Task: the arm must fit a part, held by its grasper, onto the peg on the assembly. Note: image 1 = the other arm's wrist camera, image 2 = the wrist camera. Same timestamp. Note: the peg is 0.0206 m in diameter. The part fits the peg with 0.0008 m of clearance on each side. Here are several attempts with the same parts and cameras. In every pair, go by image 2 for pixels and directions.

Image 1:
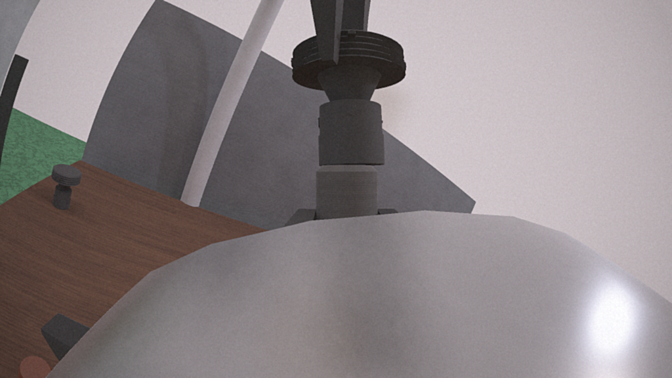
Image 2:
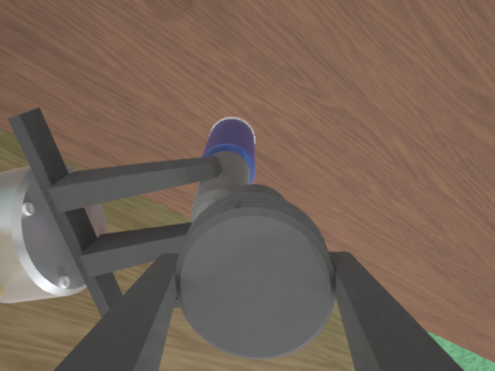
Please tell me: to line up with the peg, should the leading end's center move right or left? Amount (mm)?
Left, 12 mm

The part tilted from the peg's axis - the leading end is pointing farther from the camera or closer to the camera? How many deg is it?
Farther, 1 degree

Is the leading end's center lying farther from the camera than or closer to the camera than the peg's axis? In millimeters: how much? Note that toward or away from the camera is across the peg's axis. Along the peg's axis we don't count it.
Closer, 2 mm
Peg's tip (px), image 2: (219, 219)
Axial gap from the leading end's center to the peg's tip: 0 mm

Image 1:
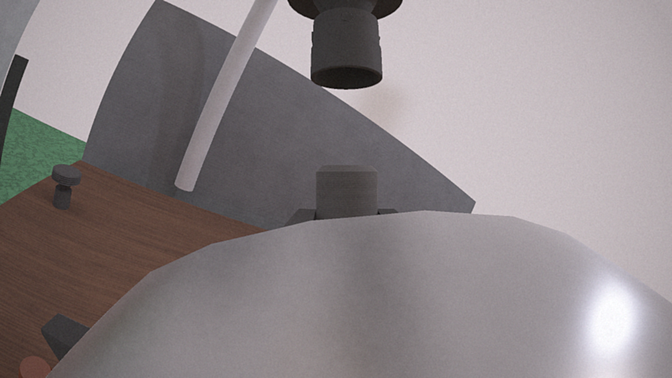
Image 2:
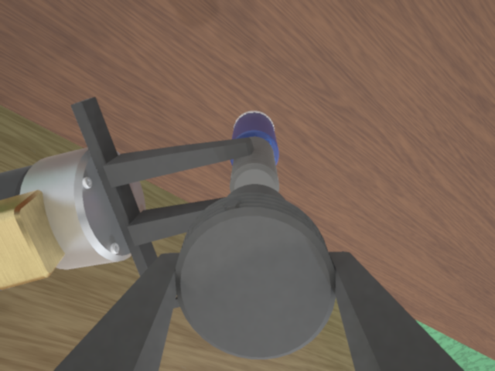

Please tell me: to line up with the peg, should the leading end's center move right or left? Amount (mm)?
0 mm

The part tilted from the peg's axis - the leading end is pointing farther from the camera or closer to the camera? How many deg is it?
0 degrees

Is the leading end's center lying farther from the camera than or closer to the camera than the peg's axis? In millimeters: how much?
0 mm
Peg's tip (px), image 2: (254, 188)
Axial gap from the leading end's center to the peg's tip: 30 mm

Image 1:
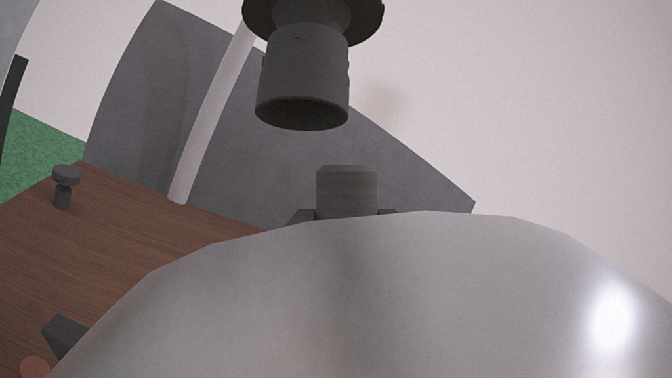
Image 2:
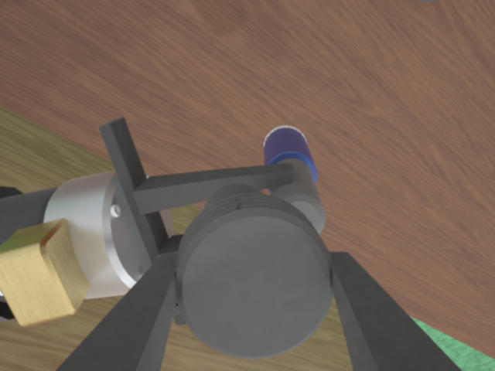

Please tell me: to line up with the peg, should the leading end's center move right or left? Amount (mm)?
Right, 22 mm

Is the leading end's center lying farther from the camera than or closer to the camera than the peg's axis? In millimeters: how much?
Closer, 8 mm
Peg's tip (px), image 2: (298, 221)
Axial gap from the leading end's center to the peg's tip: 12 mm

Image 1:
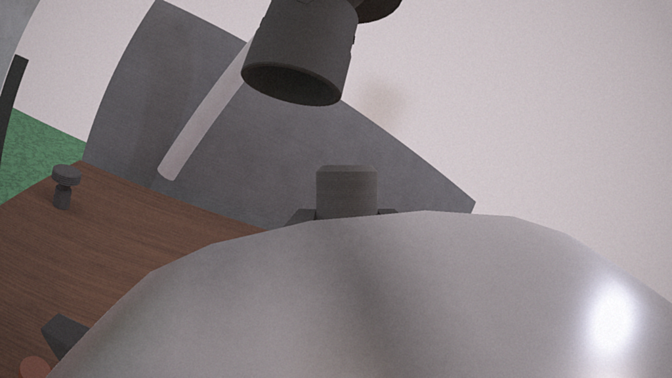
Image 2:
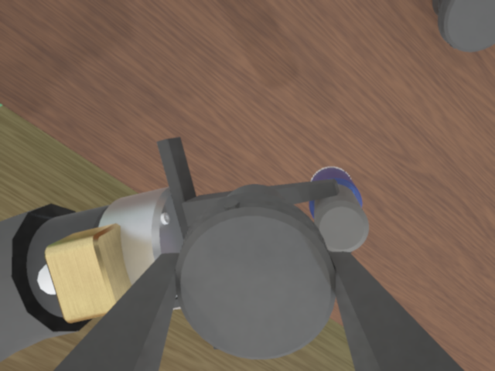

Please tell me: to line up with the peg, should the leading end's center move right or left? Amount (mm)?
Right, 31 mm

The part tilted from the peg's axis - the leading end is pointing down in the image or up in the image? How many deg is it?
Up, 11 degrees

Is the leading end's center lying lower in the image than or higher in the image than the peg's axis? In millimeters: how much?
Higher, 7 mm
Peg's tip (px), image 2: (341, 228)
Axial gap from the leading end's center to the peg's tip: 18 mm

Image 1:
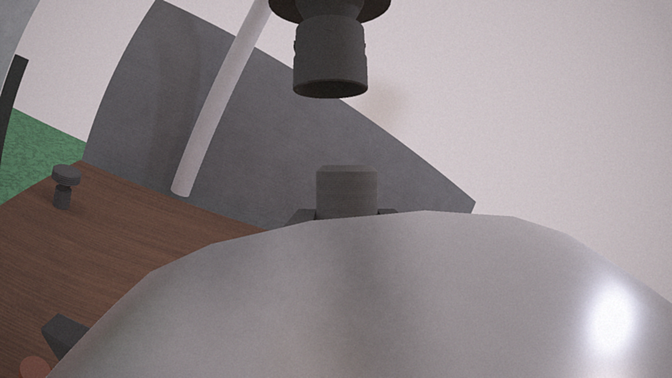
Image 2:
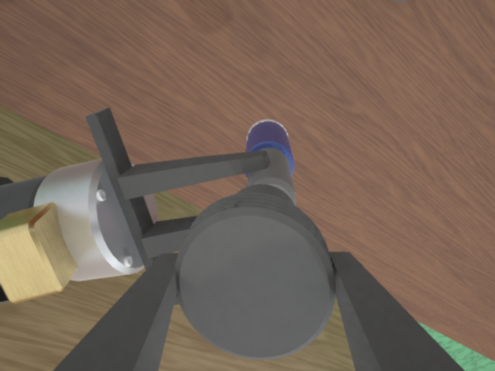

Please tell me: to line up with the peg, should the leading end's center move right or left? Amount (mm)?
Right, 4 mm

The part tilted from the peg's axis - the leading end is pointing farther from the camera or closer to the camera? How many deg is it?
0 degrees

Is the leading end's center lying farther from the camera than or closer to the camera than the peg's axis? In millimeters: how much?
Closer, 5 mm
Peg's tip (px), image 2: (271, 203)
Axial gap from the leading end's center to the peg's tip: 25 mm

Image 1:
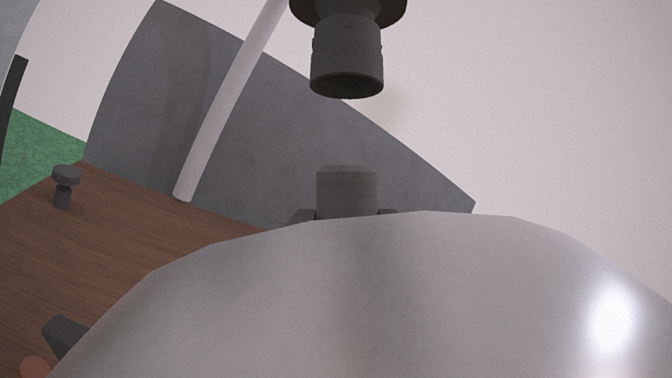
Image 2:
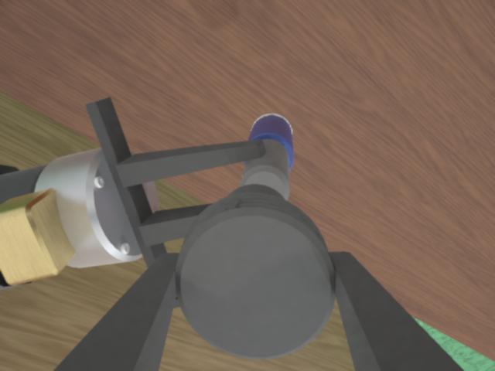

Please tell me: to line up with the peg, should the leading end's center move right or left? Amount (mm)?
Right, 2 mm

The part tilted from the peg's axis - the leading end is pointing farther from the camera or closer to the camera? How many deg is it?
0 degrees

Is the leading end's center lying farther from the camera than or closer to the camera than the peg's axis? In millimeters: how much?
Farther, 1 mm
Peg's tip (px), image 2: (264, 191)
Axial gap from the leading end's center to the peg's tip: 26 mm
